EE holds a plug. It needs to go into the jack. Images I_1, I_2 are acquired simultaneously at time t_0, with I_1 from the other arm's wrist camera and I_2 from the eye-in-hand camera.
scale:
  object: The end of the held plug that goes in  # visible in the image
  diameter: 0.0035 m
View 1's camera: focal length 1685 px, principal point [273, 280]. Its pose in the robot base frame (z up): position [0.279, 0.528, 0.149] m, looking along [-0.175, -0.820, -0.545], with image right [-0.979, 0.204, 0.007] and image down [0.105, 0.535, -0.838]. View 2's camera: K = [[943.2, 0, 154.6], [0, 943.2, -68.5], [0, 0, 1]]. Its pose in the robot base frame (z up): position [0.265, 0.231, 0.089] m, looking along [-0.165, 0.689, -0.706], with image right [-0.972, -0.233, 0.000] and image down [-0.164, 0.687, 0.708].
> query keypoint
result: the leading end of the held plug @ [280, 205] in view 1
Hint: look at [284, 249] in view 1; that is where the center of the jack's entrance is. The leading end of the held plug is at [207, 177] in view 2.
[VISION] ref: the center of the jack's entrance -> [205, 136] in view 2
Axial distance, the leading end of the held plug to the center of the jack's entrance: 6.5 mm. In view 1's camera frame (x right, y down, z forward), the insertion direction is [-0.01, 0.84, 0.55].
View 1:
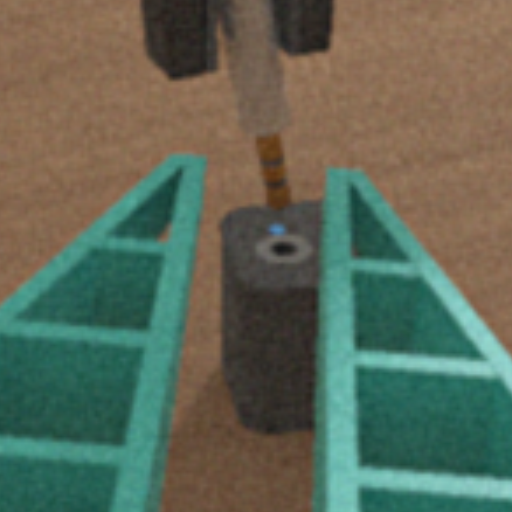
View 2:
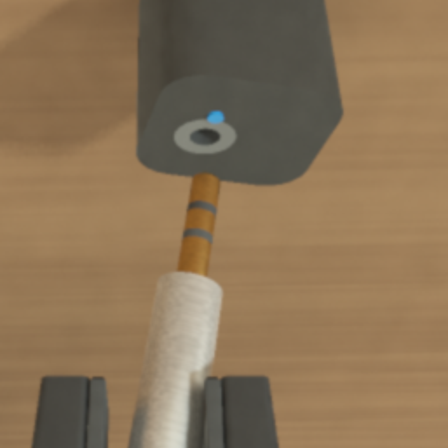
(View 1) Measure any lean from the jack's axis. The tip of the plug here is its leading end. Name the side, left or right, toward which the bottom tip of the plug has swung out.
right
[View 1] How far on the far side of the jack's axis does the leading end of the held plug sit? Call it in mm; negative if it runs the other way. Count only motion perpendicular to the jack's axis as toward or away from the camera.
1.1
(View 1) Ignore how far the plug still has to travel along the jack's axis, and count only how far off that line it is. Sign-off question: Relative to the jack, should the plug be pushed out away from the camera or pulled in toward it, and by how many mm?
In toward the camera, 1.1 mm
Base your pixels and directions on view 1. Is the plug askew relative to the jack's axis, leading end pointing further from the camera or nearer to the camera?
further
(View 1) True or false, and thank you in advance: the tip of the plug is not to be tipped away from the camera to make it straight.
True
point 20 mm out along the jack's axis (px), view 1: [285, 123]
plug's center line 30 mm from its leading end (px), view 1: [246, 17]
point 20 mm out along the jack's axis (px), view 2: [211, 289]
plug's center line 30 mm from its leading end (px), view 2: [165, 441]
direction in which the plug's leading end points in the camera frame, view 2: [0.18, -0.70, 0.69]
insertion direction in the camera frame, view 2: [0.00, -0.71, 0.71]
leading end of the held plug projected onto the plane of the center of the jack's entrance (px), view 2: [205, 131]
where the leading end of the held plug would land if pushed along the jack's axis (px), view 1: [280, 245]
